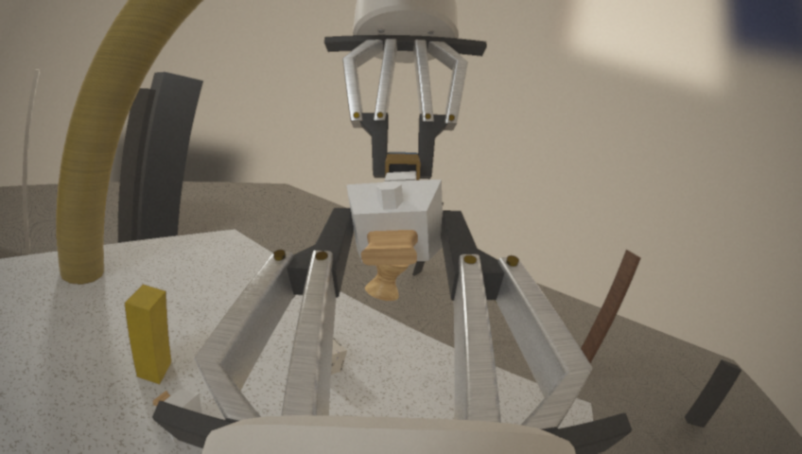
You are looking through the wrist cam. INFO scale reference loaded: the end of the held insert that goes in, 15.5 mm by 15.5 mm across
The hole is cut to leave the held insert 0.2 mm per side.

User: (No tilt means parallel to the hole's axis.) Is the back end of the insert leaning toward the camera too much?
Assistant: No

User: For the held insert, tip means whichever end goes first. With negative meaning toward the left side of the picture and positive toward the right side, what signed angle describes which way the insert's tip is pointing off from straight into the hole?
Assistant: +4°

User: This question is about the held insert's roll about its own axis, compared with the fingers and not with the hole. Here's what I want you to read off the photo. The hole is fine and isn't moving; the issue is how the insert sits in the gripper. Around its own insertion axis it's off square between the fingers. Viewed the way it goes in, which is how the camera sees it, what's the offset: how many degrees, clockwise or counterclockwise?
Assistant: 6 degrees counterclockwise

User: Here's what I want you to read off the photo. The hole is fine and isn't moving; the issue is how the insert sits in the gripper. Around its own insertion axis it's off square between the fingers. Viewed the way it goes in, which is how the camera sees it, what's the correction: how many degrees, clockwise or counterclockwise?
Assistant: 6 degrees clockwise

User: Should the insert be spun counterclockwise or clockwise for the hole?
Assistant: Clockwise

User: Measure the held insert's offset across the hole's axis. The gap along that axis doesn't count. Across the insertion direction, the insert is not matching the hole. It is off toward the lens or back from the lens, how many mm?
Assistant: Back from the lens, 2.2 mm.
